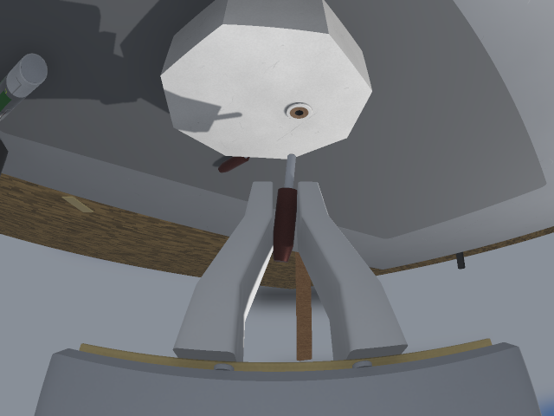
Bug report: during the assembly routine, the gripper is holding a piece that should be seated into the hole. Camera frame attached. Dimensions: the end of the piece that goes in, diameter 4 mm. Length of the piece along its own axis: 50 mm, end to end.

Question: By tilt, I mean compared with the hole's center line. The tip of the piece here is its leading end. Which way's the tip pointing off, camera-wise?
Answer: Toward the camera.

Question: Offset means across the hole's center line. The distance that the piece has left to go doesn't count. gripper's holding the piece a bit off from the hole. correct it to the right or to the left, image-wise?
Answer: to the right

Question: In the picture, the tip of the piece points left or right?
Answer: right

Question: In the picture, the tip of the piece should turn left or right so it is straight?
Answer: left
